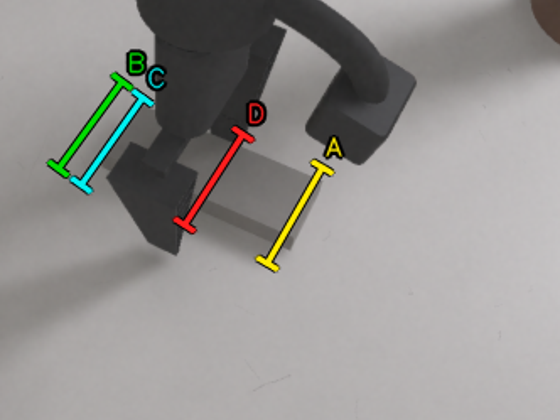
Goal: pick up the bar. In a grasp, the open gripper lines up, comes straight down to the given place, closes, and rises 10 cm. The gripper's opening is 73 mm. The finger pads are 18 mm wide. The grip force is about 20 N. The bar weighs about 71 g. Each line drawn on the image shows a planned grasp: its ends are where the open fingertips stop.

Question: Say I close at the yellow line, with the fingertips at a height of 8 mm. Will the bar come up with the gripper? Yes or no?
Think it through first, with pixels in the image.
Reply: Open fingertips: [267, 263] and [322, 167]
Way in: clear.
The fingers overlap it by 8 mm from their tips.
Width at the pads: 41 mm
Once gripped, the pads press on it head-on.
Weight: about 71 g
Center of mass: [209, 173], 56 mm horizontally from the middle of where it's gripped
The pads can hold that.
Answer: Yes
